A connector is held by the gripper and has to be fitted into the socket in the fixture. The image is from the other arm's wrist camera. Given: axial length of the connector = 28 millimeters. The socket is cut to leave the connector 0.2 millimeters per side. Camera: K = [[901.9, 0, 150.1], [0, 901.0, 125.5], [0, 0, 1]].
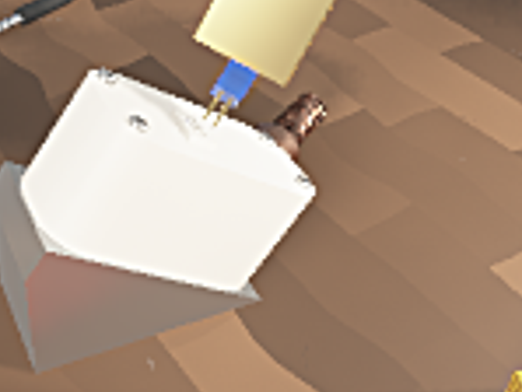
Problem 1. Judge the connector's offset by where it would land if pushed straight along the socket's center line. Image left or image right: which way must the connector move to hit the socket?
Image left

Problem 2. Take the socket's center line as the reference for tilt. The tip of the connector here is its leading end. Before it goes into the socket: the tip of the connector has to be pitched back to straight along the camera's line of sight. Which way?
Away from the lens
